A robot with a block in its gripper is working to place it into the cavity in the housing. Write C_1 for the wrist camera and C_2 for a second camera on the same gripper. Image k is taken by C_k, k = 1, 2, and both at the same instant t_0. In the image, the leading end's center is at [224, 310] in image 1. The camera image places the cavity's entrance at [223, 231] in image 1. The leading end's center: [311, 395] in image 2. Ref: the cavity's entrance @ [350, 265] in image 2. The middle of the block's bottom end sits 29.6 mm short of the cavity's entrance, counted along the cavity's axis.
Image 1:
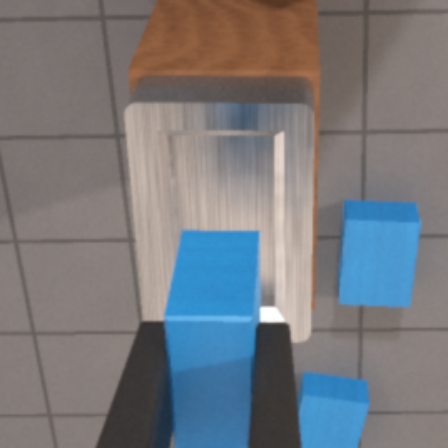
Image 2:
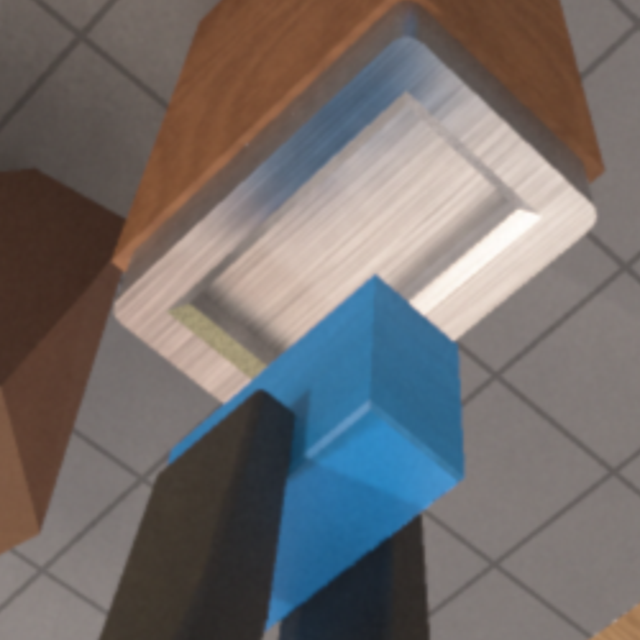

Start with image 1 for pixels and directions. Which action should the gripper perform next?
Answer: It's lined up and straight, so push it straight in.
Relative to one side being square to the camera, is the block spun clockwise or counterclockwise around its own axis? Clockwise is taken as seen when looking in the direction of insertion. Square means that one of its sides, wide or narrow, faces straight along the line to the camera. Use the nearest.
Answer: counterclockwise
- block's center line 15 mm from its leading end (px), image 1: [217, 366]
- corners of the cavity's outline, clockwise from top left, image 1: [166, 139], [273, 140], [274, 313], [178, 312]
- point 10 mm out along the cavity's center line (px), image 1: [219, 258]
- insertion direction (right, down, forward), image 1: [0.02, -0.49, 0.87]
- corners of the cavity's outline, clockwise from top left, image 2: [187, 311], [406, 112], [519, 216], [299, 401]
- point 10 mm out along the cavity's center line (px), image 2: [347, 305]
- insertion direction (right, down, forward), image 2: [0.01, -0.48, 0.88]
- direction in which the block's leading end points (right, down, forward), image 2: [0.01, -0.48, 0.88]
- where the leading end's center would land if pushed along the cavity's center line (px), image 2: [325, 264]
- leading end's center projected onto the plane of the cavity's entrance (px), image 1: [234, 221]
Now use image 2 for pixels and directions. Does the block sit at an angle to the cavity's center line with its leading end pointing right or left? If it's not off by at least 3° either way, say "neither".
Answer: neither
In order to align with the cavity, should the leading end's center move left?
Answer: no
